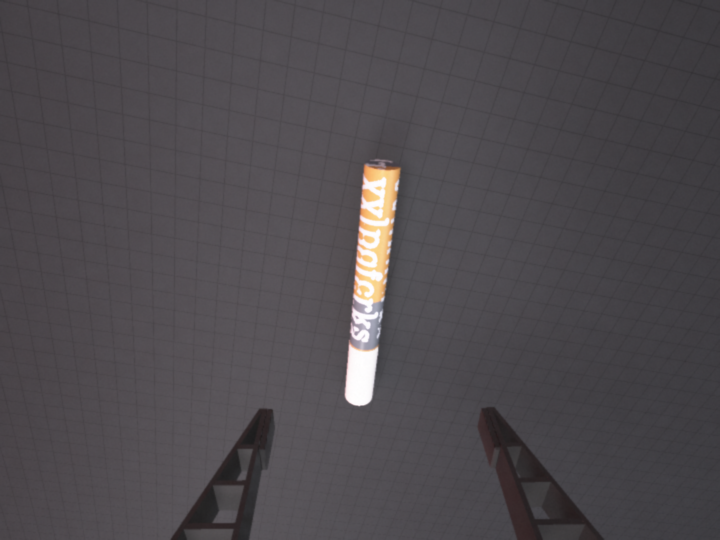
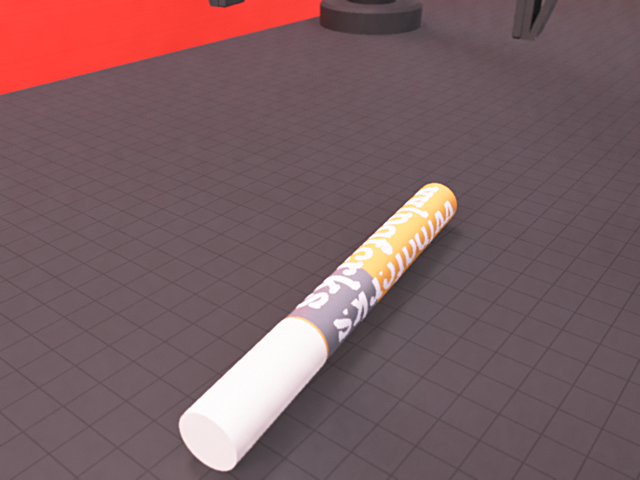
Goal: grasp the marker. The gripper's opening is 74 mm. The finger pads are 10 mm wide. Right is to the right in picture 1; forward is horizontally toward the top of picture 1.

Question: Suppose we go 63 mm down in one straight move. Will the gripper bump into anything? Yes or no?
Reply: No
